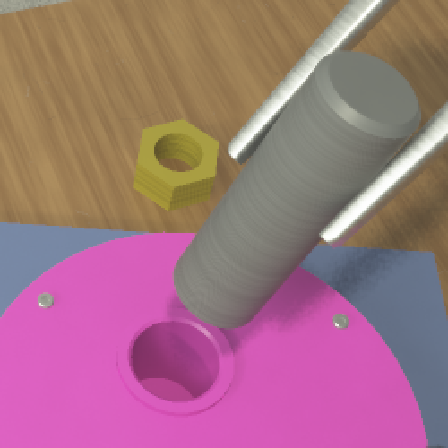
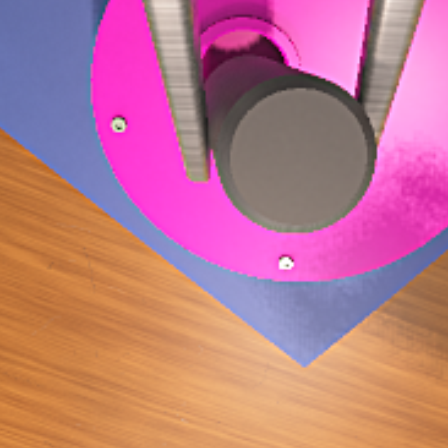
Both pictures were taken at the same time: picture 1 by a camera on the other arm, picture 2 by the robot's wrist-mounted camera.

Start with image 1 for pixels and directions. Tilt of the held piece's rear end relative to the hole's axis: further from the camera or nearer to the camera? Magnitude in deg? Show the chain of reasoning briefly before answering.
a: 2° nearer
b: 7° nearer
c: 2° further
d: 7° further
Leading end at [213, 291]
50 mm back along its center line: [301, 178]
If it were straight, that would be at [249, 178]
The difference has a component of 19.4 px further from the camera
At about 3.31 px/mm, that's 19.4 / 3.31 = 5.9 mm
Its rear end leans asin(5.9 / 50) = 7° that way, so its leading end points nearer to the camera
Answer: d

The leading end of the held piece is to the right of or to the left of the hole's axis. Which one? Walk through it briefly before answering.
Leading end at [213, 291], hole at [175, 358]
Gap along the axis ≈ 38.9 mm
Pushed straight in, it lands at [191, 360]
Its miss has a component of 15.9 px to the right
Scale that way ≈ 3.45 px/mm
Offset = 15.9 / 3.45 = 4.6 mm
Answer: Right

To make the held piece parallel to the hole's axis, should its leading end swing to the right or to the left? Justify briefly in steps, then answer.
Leading end at [213, 291]
50 mm back along its center line: [301, 178]
If it were straight, that would be at [249, 178]
The difference has a component of 51.1 px to the right
At about 4.4 px/mm, that's 51.1 / 4.4 = 11.6 mm
Its rear end leans asin(11.6 / 50) = 13° that way, so its leading end points to the left
Answer: Right
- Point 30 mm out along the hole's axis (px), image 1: [190, 306]
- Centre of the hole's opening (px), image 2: [243, 73]
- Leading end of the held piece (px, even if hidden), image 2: [248, 103]
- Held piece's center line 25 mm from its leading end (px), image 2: [259, 114]
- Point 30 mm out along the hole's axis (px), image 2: [237, 104]
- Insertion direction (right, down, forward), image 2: [0.05, -0.49, 0.87]
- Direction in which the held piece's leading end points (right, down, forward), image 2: [-0.09, -0.28, 0.95]
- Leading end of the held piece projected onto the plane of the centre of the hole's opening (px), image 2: [254, 63]
